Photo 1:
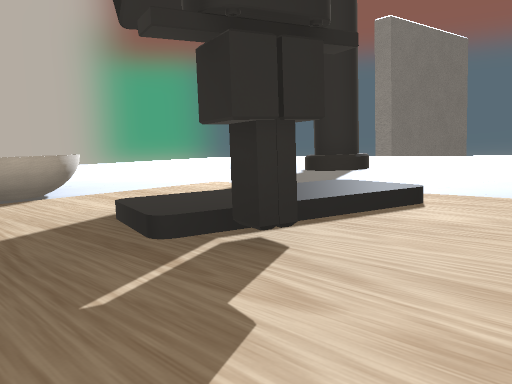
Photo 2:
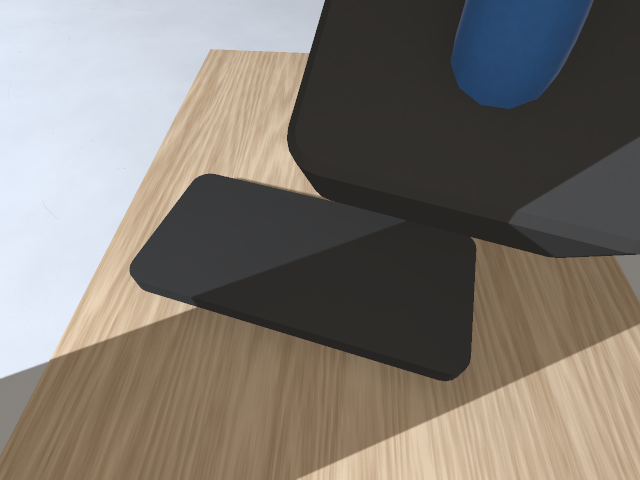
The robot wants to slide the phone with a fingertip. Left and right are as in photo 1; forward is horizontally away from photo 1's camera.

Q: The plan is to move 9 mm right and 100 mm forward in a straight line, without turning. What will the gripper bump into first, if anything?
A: The phone
